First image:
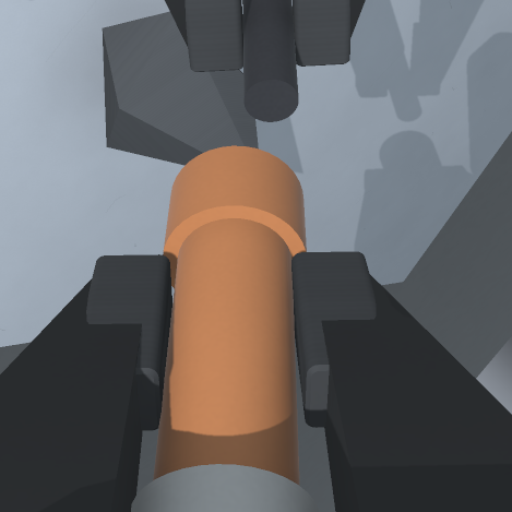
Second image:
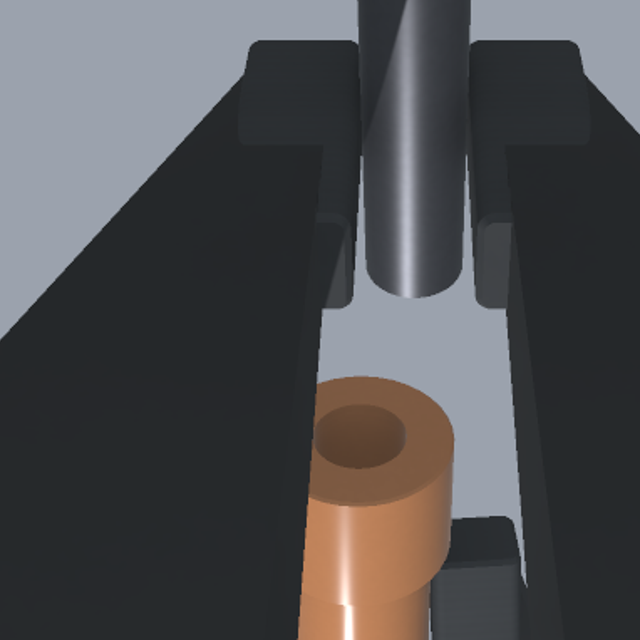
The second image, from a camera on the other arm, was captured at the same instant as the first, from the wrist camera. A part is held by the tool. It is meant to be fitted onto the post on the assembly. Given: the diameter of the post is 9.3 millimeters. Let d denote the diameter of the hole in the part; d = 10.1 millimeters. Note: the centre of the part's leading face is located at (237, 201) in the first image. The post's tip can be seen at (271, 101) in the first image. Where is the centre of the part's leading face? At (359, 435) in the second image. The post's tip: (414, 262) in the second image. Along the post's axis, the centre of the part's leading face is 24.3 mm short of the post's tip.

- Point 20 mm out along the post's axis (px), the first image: (274, 186)
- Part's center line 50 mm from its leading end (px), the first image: (226, 472)
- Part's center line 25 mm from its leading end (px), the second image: (360, 600)
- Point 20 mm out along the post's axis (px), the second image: (414, 396)
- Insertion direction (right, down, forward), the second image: [0.00, -0.77, -0.63]
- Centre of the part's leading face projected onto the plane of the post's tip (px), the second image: (353, 275)
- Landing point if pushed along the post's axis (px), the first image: (236, 95)
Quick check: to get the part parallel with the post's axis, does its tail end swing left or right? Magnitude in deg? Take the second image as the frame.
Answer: Right, 1 deg
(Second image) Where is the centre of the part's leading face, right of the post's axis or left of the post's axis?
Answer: Left
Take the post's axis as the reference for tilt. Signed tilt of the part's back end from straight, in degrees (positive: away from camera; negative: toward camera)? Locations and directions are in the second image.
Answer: -10°
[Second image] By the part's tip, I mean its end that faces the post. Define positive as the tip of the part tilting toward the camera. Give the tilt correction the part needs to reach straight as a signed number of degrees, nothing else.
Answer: 10
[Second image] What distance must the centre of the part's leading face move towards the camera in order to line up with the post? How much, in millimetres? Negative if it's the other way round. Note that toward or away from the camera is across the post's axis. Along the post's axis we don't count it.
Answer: -2
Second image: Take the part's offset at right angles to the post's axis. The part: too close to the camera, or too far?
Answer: Too close
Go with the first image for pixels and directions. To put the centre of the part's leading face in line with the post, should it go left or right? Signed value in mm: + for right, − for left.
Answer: 6
